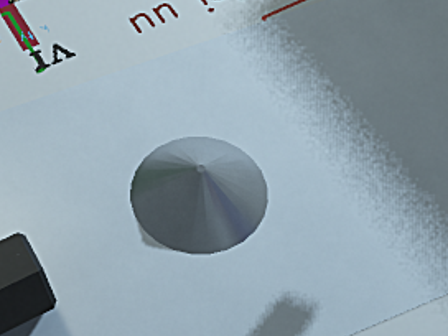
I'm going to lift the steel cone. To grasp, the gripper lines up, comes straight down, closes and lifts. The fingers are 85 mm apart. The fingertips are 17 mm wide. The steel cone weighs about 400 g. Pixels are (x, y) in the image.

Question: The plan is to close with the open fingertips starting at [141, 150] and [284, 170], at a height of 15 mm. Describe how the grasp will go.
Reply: It slips out of the fingers as they lift.
